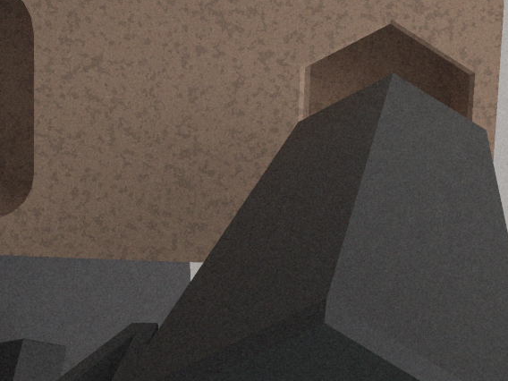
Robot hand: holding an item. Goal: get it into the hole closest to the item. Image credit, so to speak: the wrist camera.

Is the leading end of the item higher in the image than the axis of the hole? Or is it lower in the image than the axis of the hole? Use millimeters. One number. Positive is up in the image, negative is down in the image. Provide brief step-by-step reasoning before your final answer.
Tip at [390, 176], hole at [385, 119]
Gap along the axis ≈ 32.8 mm
Pushed straight in, it lands at [383, 139]
Its miss has a component of 20.3 px down in the image
Scale that way ≈ 4.3 px/mm
Offset = 20.3 / 4.3 = 4.7 mm
So: -4.7
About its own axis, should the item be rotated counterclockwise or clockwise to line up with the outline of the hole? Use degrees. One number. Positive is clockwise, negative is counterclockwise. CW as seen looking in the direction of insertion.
1
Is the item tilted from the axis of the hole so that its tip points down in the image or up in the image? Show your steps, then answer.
Tip at [390, 176]
50 mm back along its center line: [367, 294]
If it were straight, that would be at [408, 274]
The difference has a component of 20.9 px down in the image
At about 7.33 px/mm, that's 20.9 / 7.33 = 2.9 mm
Its tail end leans asin(2.9 / 50) = 3° that way, so its tip points up in the image
So: Up
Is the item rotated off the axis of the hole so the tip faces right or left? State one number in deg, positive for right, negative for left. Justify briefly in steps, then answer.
Tip at [390, 176]
50 mm back along its center line: [367, 294]
If it were straight, that would be at [408, 274]
The difference has a component of 40.7 px left
At about 7.64 px/mm, that's 40.7 / 7.64 = 5.3 mm
Its tail end leans asin(5.3 / 50) = 6° that way, so its tip points right
So: 6
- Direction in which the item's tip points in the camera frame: [0.08, -0.18, 0.98]
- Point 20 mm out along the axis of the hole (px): [389, 137]
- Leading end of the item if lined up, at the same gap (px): [392, 151]
